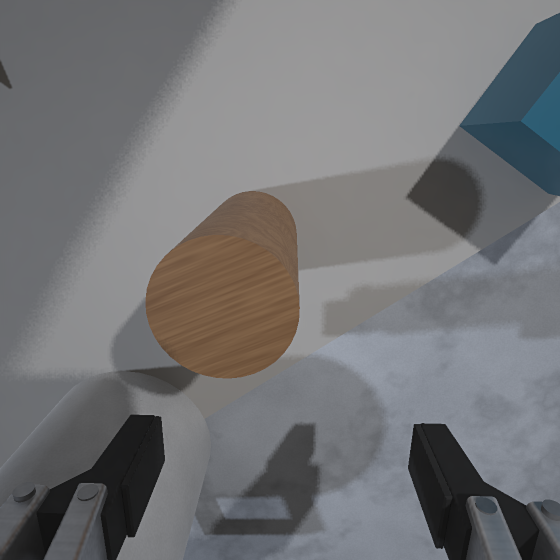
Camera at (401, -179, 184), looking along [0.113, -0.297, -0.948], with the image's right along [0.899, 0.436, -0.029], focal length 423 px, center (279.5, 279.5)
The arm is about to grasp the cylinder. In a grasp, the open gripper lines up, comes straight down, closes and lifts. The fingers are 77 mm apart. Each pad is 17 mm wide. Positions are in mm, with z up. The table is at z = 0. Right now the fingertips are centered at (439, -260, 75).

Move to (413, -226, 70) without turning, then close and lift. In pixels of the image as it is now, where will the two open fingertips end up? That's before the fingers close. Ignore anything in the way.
(125, 308) and (387, 314)

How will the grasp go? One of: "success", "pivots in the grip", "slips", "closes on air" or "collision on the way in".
success
